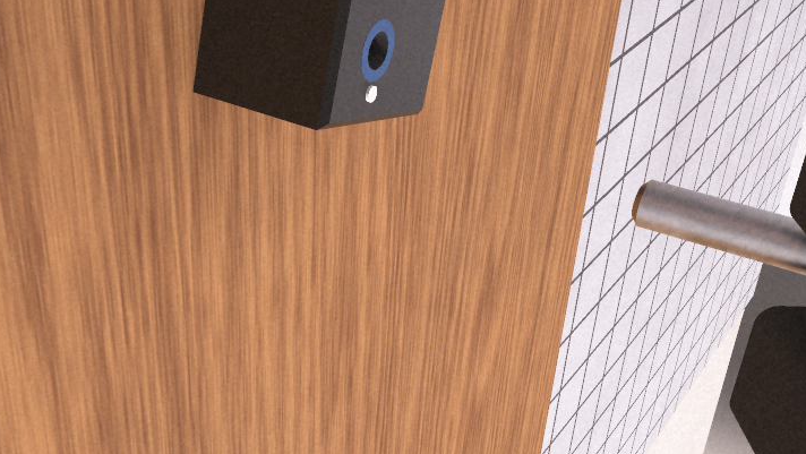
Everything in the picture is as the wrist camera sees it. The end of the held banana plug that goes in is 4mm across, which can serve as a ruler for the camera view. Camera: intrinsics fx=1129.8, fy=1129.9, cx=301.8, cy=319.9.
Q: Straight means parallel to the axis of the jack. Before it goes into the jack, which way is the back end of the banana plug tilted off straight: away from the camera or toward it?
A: The back end is tilted 3° away from the camera.
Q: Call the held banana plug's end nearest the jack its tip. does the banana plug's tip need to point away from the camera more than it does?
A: yes
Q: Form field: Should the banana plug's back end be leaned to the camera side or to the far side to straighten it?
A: The back end should be leaned 3° to the camera side.
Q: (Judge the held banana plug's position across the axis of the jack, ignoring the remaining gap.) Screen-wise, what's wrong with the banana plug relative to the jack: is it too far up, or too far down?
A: It's too far down on the screen.
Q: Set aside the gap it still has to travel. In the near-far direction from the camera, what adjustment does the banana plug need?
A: Move it farther from the camera.
